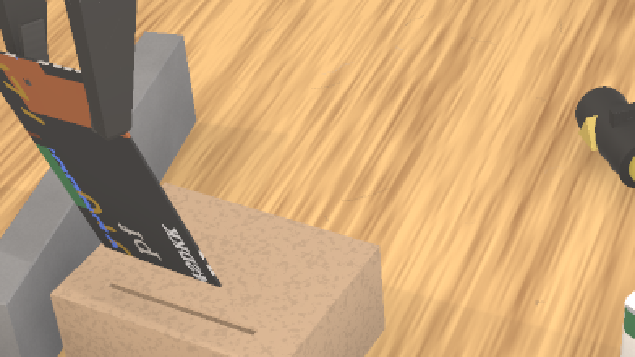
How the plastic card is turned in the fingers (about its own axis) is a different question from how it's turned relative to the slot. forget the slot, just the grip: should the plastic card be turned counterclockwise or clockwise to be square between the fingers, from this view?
clockwise

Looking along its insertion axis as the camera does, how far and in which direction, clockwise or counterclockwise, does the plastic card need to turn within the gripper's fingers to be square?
It needs to turn 12° clockwise in the fingers.

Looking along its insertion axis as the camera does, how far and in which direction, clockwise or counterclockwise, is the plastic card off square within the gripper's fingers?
It's 12° counterclockwise off square in the fingers.

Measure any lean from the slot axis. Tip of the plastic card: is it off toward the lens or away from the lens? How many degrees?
Away from the lens, 2°

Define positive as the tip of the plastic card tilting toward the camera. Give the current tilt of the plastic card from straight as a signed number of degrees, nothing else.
-2

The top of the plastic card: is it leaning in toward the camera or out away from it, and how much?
In toward the camera, 2 degrees

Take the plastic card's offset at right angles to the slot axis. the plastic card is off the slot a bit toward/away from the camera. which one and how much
away, 8.1 mm

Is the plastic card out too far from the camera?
Yes

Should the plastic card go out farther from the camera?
No

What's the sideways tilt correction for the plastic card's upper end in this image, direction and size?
Right, 17°

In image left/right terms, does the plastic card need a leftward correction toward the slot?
No

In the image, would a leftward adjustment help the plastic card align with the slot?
No

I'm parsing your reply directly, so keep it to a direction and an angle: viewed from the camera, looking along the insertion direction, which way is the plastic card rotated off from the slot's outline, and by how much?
clockwise 9°

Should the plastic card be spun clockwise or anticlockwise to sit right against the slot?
anticlockwise

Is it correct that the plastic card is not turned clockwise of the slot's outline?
No
